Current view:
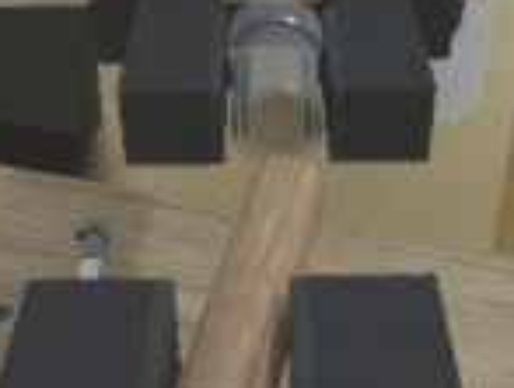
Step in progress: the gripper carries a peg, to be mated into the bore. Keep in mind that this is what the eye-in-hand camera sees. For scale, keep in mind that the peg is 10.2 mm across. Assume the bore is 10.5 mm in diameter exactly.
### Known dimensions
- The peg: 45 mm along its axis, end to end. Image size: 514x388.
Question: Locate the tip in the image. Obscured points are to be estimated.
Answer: (288, 190)

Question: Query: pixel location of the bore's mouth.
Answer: (276, 128)

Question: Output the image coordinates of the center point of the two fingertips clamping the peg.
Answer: (233, 321)

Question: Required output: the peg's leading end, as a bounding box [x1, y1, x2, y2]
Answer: [250, 156, 327, 223]

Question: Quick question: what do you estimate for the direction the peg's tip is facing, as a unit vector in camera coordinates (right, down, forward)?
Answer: [0.19, -0.66, 0.73]

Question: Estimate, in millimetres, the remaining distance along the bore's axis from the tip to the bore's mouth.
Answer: 18.9 mm

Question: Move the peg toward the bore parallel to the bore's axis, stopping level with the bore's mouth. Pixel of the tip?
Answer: (285, 122)

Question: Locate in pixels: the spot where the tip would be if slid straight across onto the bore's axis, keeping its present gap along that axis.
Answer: (278, 196)

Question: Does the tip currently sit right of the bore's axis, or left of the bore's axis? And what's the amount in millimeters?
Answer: 1.3 mm right

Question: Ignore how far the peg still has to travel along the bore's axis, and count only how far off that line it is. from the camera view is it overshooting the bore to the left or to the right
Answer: to the right
